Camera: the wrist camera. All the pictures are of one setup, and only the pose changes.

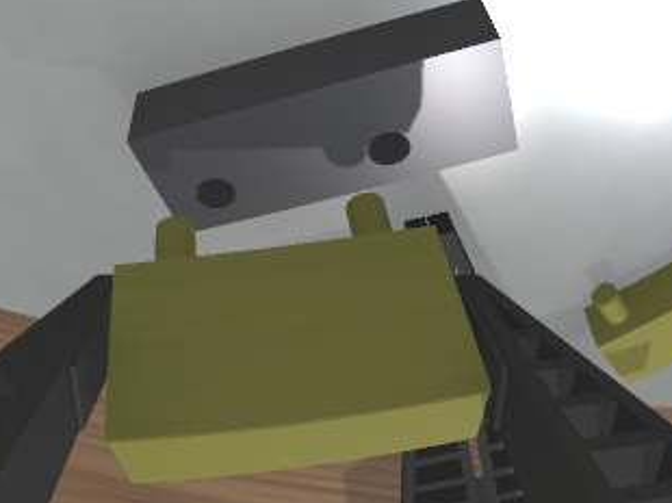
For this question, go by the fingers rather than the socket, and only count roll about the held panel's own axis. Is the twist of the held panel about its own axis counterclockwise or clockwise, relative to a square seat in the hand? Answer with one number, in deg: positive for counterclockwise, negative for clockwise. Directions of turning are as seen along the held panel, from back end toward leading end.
3.6
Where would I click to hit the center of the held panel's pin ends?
(270, 216)
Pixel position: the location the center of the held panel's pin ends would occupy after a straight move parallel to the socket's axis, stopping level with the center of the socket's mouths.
(269, 179)

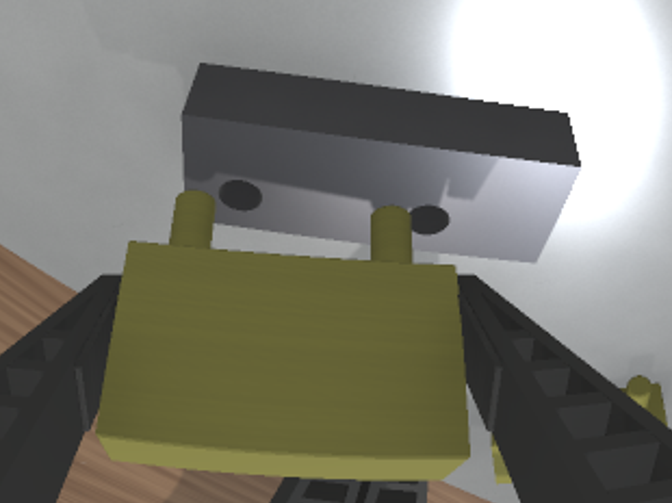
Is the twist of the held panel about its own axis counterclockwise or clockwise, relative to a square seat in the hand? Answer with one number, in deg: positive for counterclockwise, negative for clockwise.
-4.5
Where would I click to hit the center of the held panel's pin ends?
(293, 207)
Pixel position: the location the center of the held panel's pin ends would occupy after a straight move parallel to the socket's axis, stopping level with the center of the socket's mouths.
(295, 194)

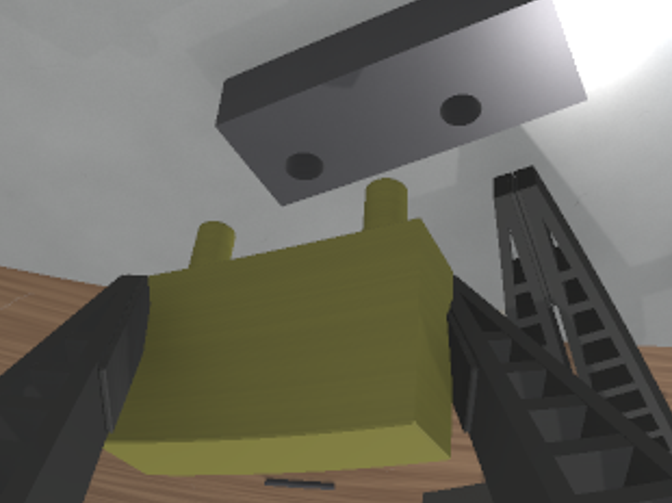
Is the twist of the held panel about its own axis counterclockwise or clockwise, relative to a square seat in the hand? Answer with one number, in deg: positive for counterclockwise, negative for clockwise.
28.7
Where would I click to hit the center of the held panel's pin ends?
(297, 211)
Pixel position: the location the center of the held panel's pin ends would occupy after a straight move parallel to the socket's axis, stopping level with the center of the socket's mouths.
(302, 133)

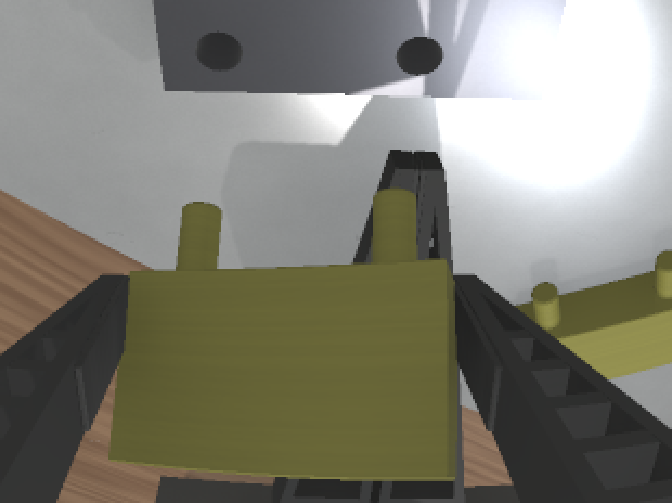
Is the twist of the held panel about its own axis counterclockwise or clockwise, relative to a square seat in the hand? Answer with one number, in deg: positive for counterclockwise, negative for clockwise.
17.7
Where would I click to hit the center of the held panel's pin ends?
(294, 202)
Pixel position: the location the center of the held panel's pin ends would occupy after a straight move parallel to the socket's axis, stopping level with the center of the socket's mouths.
(297, 137)

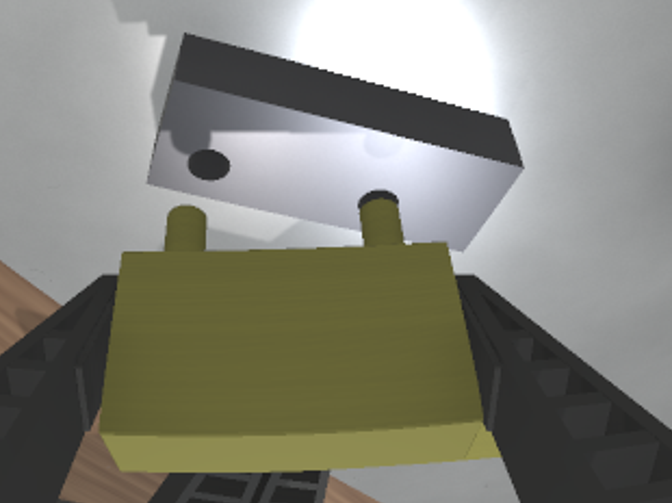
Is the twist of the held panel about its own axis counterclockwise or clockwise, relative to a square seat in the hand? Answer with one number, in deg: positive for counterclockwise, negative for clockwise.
0.6
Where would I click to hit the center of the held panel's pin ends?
(283, 213)
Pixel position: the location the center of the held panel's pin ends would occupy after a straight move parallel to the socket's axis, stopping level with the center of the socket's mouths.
(283, 173)

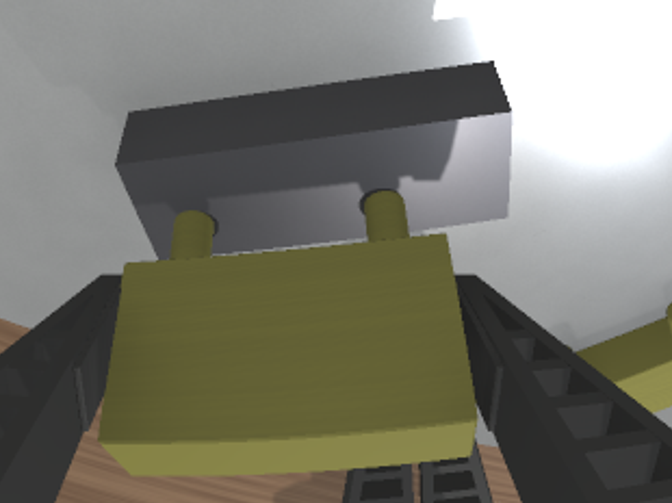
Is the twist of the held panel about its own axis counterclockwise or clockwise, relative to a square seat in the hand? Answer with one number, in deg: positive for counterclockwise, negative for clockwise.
8.6
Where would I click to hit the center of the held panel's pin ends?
(287, 212)
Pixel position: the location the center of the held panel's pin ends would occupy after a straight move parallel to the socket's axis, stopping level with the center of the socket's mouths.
(287, 202)

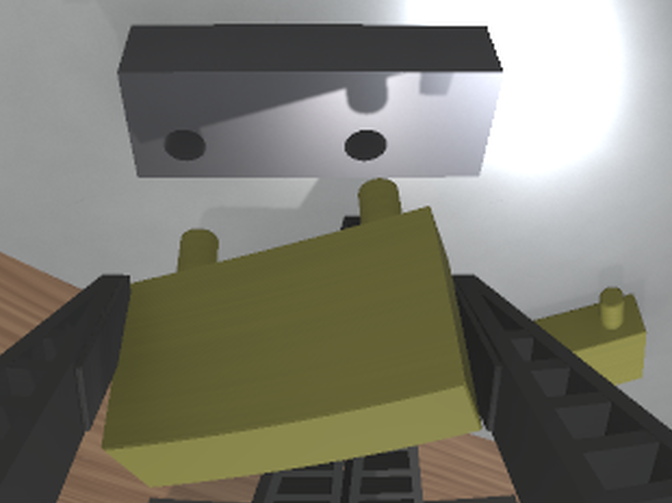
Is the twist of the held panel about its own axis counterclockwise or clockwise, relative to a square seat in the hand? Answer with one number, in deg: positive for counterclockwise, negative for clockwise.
20.7
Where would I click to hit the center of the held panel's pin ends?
(286, 216)
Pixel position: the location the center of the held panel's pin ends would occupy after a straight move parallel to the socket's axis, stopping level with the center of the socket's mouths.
(286, 162)

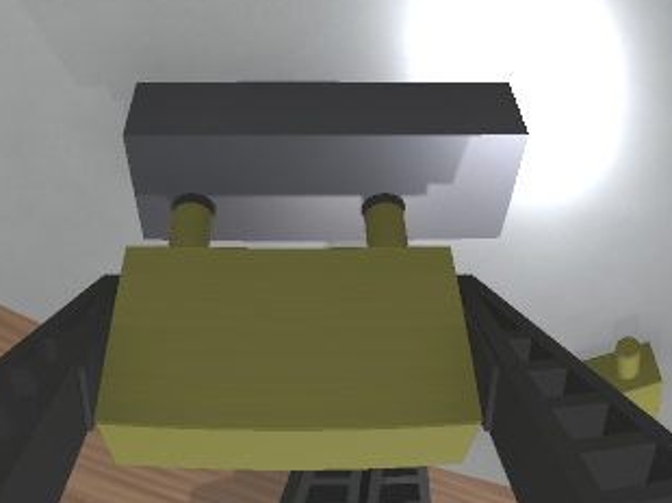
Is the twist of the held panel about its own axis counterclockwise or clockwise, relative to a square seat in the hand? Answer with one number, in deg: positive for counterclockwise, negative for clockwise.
0.0
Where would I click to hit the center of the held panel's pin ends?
(288, 214)
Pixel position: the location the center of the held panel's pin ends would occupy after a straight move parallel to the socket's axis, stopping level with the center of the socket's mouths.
(288, 209)
